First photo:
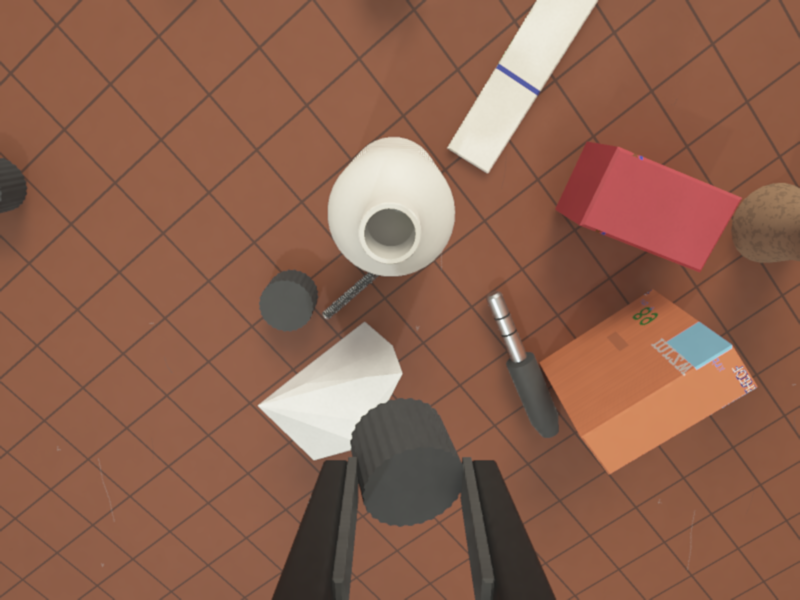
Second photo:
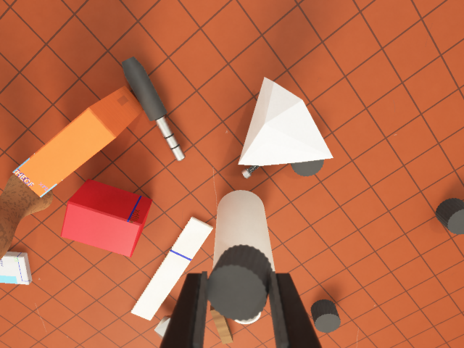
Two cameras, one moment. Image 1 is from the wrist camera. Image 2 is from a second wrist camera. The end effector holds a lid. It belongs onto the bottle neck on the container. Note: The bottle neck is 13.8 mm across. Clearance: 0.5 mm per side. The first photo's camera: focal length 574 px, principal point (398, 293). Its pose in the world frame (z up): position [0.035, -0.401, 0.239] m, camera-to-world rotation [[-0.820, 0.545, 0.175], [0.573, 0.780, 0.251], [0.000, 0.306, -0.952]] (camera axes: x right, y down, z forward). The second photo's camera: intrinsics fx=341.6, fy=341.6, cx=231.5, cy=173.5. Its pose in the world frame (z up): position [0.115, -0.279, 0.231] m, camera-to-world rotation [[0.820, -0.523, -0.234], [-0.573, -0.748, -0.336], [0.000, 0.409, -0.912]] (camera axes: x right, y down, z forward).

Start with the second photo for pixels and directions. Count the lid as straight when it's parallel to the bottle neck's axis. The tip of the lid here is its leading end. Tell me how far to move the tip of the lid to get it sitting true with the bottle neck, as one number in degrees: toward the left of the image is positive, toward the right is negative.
13°

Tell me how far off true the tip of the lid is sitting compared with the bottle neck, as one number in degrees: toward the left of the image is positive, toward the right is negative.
-13°

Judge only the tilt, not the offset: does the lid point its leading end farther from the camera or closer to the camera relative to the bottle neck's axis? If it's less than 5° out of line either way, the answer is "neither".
Farther

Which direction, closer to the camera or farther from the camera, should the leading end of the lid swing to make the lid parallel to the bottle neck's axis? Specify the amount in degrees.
11° closer

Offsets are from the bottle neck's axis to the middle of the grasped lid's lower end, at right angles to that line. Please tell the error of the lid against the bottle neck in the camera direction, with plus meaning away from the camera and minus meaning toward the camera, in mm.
-39.3 mm

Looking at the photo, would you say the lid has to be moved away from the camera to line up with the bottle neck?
Yes
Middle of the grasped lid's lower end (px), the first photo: (397, 436)
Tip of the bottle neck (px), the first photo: (389, 234)
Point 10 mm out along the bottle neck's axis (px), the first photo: (389, 244)
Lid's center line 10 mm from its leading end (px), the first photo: (408, 470)
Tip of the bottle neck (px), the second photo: (245, 313)
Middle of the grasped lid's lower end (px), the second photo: (244, 270)
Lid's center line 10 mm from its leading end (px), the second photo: (238, 285)
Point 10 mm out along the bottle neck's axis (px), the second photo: (246, 331)
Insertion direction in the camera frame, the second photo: [0.00, -0.41, 0.91]
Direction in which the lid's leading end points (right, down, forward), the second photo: [0.23, -0.24, 0.94]
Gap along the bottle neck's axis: 17.8 mm
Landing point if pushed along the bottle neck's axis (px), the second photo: (243, 240)
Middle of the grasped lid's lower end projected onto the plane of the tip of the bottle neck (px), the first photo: (397, 396)

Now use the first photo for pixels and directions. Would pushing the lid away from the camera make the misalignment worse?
Yes

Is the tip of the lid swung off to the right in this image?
No.

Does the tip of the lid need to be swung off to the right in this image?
Yes.
